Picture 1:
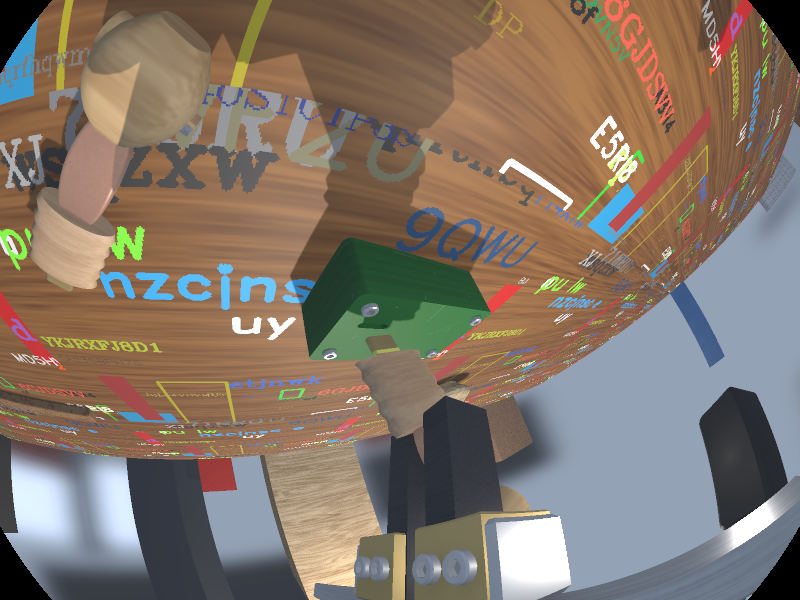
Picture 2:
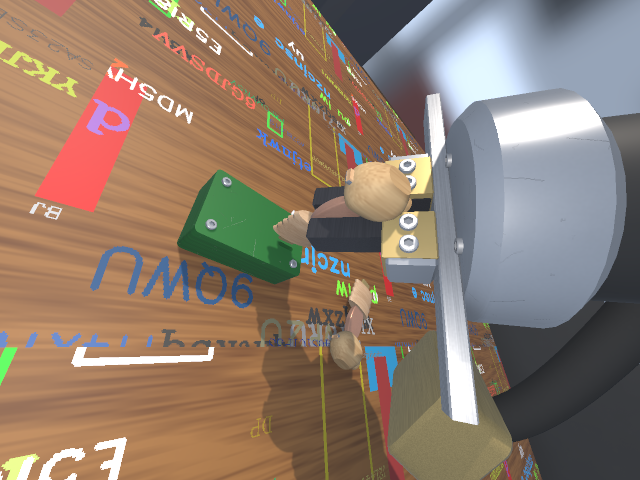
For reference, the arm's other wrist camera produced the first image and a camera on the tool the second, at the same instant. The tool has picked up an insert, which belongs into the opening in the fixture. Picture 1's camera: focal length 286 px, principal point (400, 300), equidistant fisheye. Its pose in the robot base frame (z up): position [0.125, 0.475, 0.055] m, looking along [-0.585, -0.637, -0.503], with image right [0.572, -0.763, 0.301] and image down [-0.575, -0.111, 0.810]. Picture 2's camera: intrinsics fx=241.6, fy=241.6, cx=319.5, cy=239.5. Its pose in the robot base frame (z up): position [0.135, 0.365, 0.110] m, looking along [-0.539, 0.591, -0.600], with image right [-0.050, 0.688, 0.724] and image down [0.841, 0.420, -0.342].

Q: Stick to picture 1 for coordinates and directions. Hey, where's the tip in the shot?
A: (378, 337)

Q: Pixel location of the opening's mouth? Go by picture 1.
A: (372, 326)

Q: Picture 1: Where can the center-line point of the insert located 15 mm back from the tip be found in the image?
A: (403, 381)

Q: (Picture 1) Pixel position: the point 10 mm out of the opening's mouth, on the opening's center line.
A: (382, 358)

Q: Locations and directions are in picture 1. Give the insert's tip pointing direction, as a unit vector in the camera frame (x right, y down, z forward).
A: [-0.47, -0.73, 0.50]

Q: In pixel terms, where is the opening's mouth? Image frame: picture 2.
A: (285, 246)

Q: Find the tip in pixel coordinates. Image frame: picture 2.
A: (285, 240)

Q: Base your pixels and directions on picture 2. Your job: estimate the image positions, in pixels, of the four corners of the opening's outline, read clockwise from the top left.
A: (278, 240), (292, 248), (292, 252), (278, 244)

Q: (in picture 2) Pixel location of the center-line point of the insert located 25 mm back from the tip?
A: (314, 225)

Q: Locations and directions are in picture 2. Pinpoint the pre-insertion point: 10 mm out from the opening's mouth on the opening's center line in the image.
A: (298, 239)

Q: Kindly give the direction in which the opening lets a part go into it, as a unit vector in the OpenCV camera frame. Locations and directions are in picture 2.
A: [-0.72, 0.34, 0.60]

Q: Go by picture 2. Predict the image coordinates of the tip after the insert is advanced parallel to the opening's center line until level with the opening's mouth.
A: (282, 241)

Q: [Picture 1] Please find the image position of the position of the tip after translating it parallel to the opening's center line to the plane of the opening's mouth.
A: (375, 329)

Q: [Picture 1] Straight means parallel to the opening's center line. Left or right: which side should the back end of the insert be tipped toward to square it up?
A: Left

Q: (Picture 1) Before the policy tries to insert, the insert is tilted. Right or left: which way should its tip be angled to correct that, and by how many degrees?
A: Right, 11 degrees

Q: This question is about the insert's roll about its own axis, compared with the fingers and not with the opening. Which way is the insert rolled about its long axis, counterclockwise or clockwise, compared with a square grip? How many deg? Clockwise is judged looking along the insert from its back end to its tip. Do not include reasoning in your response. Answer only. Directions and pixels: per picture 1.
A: 0 deg

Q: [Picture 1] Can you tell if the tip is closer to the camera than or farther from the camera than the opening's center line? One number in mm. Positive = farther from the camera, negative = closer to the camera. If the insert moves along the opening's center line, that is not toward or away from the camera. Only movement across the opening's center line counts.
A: 2.8

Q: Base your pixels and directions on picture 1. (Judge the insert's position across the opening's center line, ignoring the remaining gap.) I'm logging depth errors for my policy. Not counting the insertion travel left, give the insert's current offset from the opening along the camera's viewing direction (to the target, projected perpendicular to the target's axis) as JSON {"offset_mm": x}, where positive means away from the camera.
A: {"offset_mm": 2.8}

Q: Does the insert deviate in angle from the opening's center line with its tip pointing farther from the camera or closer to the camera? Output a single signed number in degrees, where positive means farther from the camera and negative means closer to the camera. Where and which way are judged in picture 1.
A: 2

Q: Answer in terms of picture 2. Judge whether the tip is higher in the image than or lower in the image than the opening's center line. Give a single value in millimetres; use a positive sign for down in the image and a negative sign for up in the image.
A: -2.9

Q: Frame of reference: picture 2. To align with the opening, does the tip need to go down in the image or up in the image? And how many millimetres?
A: 2.9 mm down
